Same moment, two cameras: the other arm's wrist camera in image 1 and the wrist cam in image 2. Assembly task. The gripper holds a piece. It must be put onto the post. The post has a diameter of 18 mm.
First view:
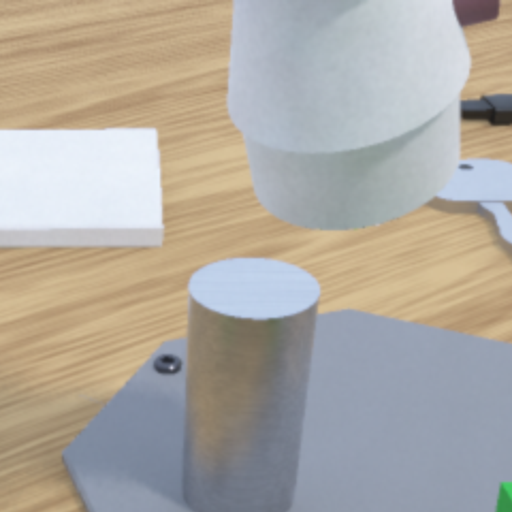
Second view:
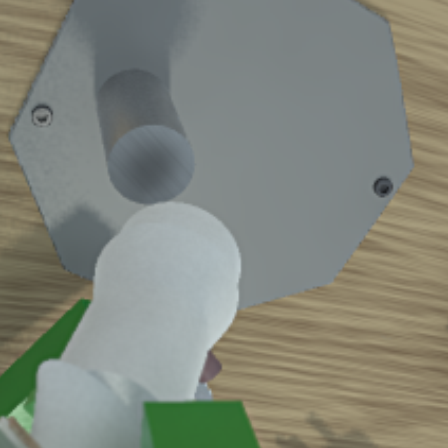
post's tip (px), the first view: (253, 286)
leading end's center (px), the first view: (353, 165)
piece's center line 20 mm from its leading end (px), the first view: (337, 8)
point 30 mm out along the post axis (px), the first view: (272, 58)
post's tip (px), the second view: (151, 165)
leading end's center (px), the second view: (178, 259)
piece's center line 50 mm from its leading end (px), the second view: (109, 420)
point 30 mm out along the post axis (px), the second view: (171, 236)
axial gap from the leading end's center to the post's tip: 19.0 mm
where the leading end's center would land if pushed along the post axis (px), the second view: (165, 213)
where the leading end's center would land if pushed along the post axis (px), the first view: (334, 305)

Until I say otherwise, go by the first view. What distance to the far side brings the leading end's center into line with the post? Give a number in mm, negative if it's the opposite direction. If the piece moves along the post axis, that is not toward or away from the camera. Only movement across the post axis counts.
3.7

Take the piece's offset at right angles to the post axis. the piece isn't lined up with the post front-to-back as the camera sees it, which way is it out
forward, toward the camera

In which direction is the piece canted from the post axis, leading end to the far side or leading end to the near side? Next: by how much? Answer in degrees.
far side, 16 deg

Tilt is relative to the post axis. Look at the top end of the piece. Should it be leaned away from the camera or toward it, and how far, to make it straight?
Away from the camera, 16 degrees

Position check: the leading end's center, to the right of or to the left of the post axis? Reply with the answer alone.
right

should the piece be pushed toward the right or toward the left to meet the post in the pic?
toward the left

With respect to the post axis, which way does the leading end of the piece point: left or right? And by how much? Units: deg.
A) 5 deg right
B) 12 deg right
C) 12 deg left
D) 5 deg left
B

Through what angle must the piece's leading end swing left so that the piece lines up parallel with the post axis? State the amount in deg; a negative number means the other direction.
12
